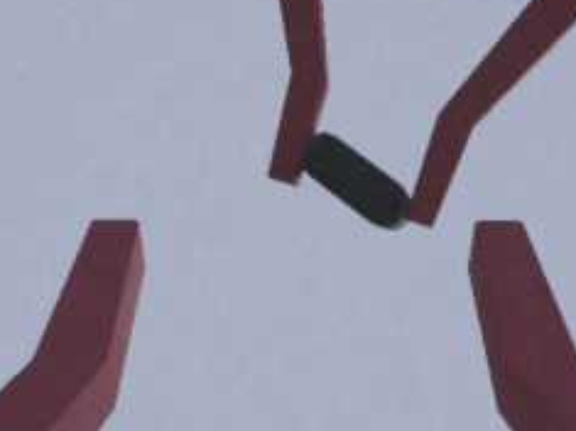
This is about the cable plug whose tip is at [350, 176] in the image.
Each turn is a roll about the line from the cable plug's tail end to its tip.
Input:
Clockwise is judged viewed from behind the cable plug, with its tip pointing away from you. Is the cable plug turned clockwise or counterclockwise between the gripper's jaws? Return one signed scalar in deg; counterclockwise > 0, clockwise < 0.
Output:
20
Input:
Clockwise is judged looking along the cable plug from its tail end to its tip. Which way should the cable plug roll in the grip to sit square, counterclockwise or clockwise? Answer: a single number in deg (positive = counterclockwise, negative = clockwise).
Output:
-20
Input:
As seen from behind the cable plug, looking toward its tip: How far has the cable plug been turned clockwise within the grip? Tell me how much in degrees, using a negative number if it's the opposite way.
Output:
-20
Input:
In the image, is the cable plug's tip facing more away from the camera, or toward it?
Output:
toward
